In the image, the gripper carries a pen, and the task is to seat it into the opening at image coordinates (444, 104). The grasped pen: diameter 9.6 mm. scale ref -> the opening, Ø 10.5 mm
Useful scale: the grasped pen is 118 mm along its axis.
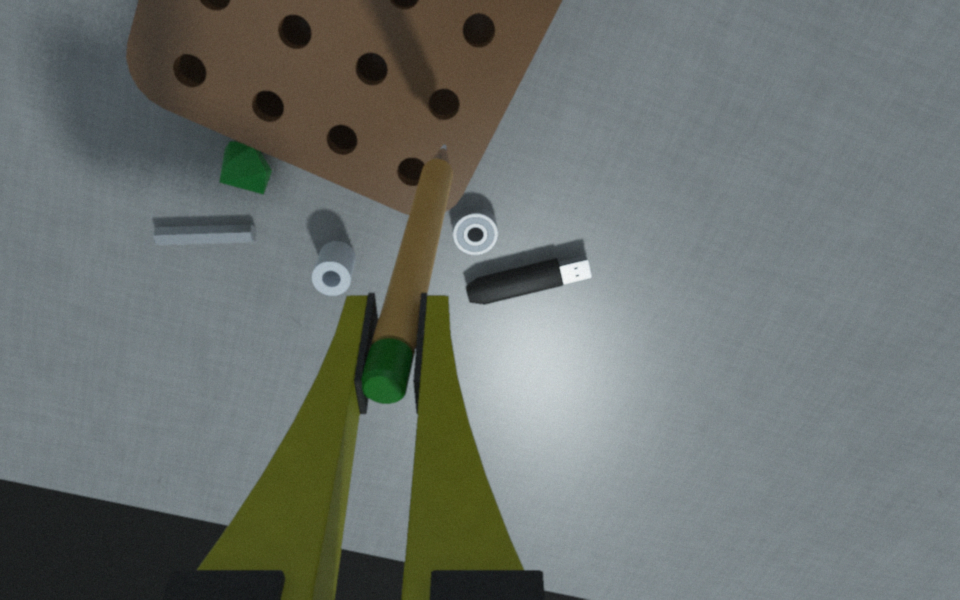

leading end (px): (444,145)
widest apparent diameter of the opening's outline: 32 px
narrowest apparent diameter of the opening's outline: 31 px
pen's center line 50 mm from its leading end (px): (425,221)
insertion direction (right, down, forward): [-0.05, -0.48, 0.87]
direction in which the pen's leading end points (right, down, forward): [0.07, -0.59, 0.81]
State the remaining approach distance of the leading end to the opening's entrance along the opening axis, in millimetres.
Can't tell exactly when looking along the axis: about 2 to 28 mm. A side view would help.
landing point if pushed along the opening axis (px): (444,138)
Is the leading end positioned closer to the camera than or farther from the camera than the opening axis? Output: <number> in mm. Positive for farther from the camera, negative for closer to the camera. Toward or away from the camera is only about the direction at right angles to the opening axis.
12
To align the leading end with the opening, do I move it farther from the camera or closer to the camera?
closer
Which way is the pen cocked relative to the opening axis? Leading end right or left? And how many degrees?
right, 6 degrees
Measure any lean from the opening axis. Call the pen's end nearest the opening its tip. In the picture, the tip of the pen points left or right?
right
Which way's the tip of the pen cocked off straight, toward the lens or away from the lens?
Toward
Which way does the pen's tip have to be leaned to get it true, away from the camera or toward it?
Away
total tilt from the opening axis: 10 degrees
